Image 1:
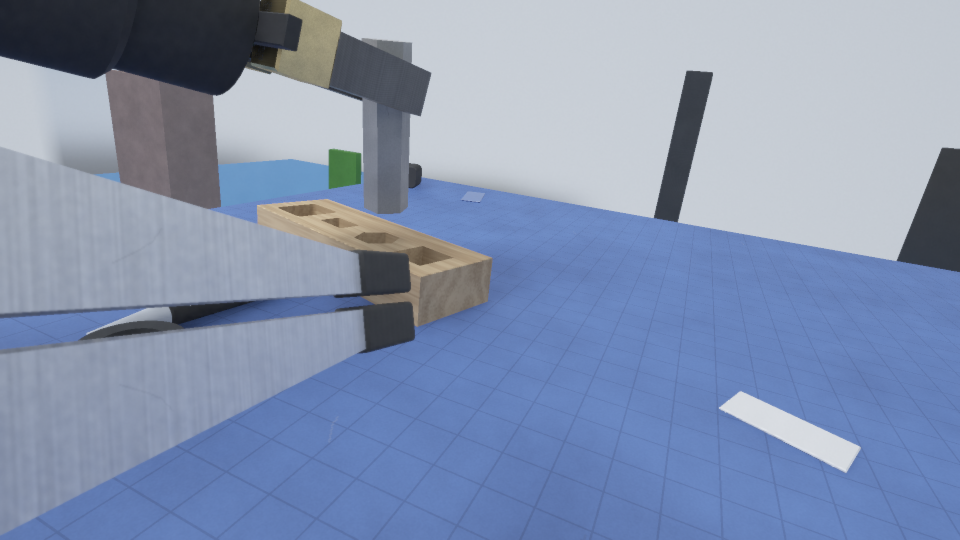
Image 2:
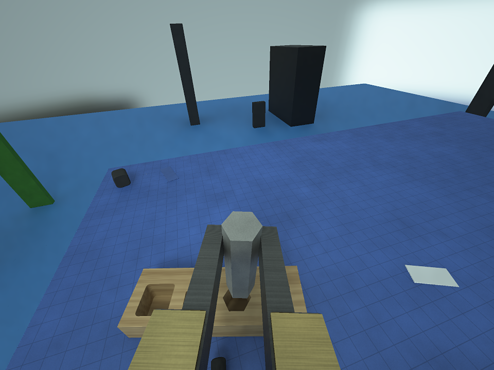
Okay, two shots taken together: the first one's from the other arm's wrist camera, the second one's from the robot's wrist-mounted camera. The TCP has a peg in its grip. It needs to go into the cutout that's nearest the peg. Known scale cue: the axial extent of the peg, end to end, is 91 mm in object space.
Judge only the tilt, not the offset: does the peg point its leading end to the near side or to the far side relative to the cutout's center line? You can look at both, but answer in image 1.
far side
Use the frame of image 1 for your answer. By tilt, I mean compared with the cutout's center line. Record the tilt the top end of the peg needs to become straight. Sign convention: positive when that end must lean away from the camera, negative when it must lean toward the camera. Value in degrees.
6°
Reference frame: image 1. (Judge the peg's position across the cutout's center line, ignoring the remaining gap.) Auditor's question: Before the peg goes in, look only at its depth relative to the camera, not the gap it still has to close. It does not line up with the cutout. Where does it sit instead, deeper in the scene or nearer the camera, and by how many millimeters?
Nearer the camera, 2 mm
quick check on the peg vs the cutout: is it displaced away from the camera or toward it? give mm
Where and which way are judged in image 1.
toward the camera, 2 mm
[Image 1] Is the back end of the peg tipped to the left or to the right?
left
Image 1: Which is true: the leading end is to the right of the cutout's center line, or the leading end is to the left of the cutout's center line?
right
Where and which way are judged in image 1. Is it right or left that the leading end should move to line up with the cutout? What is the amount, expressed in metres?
left, 0.005 m
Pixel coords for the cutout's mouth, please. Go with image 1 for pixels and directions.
(377, 237)
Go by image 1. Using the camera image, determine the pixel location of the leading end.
(386, 207)
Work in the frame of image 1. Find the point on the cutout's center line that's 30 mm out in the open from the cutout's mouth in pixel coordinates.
(378, 189)
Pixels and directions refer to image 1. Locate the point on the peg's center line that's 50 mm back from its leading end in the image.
(386, 121)
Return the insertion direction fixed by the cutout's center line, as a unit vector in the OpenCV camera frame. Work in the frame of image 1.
[-0.10, 0.94, 0.32]
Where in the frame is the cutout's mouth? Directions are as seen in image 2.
(236, 297)
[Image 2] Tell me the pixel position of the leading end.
(240, 284)
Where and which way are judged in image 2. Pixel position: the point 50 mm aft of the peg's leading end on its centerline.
(241, 258)
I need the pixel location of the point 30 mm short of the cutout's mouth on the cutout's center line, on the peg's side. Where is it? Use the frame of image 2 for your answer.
(234, 281)
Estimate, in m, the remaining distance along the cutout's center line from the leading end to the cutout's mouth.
0.020 m
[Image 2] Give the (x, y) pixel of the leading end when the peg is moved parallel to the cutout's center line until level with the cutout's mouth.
(241, 295)
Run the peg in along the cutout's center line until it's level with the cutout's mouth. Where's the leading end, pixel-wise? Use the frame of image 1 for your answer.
(384, 239)
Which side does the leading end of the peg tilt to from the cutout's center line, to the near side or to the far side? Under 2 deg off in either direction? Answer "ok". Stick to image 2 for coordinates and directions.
far side
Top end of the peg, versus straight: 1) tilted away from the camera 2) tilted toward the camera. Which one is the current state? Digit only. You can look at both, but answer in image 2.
2
